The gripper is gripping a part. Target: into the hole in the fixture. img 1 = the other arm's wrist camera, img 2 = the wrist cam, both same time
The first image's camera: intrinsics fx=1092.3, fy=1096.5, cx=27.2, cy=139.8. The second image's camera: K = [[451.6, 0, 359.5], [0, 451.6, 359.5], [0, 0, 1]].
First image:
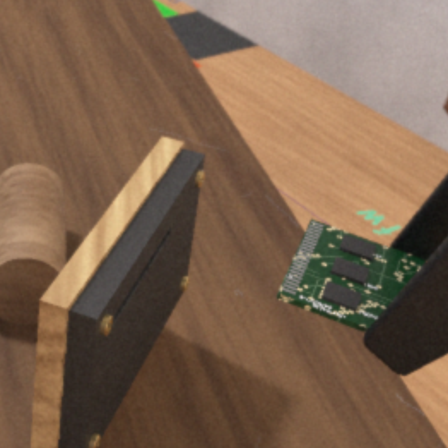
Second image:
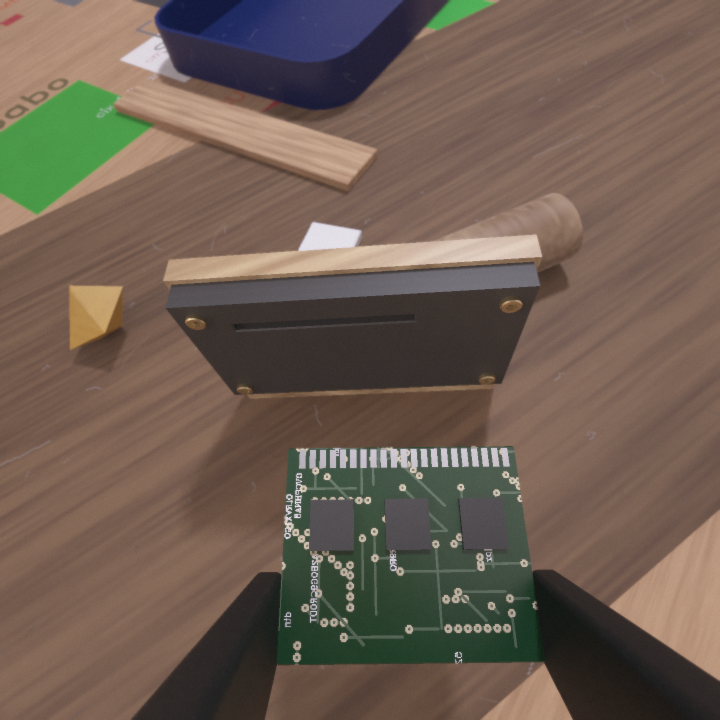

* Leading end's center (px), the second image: [400, 448]
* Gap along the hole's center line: 35.1 mm
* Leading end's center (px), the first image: [294, 255]
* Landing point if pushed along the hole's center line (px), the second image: [394, 306]
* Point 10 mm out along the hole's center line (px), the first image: [180, 282]
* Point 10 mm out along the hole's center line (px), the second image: [321, 357]

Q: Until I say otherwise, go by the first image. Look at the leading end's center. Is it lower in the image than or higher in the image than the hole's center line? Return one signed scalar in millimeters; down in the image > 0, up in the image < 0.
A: -15.0

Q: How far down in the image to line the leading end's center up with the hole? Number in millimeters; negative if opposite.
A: +15.0

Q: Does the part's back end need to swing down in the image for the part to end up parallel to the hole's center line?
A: No
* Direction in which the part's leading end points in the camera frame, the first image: [-0.90, -0.33, 0.29]
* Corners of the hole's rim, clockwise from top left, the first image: [172, 224], [171, 232], [113, 325], [114, 315]
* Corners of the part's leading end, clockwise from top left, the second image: [290, 448], [512, 445], [509, 447], [291, 450]

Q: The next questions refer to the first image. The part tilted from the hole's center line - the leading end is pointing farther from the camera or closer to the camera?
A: Closer

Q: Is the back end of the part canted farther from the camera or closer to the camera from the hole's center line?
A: Farther
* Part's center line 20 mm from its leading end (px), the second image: [405, 556]
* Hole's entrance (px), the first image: [145, 271]
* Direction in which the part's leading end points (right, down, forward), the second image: [-0.01, -0.92, 0.40]
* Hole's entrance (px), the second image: [323, 323]

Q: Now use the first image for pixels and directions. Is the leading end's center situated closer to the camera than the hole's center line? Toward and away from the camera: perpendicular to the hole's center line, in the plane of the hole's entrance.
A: No
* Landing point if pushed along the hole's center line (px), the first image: [168, 220]

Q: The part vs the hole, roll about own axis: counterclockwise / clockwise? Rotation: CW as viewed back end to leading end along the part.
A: Clockwise
